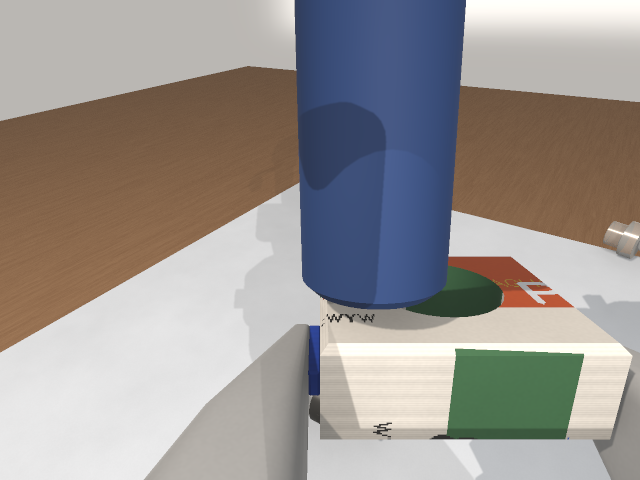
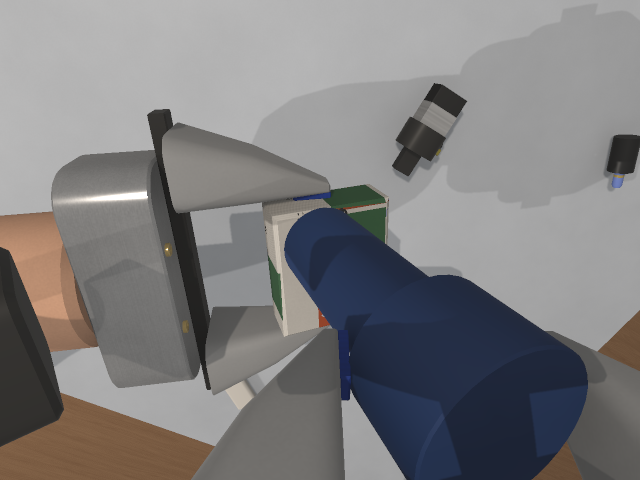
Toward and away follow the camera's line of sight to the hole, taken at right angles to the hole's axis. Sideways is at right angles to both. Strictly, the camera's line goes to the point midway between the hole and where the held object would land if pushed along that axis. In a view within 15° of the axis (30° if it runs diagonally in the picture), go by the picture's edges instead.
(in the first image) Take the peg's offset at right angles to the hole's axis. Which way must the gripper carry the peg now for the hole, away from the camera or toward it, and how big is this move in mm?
Away from the camera, 13.1 mm.
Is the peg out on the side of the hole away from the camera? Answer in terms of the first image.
No
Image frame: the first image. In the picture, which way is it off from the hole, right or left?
left
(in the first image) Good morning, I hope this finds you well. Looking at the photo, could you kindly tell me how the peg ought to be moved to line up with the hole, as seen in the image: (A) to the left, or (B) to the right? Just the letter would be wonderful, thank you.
B
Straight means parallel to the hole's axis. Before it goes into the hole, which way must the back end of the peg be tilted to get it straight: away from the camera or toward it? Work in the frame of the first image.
The back end must be tilted 2° toward the camera.
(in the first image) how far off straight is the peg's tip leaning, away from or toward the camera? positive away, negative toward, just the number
-2°
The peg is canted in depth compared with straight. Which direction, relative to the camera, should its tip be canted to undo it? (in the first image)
Away from the camera
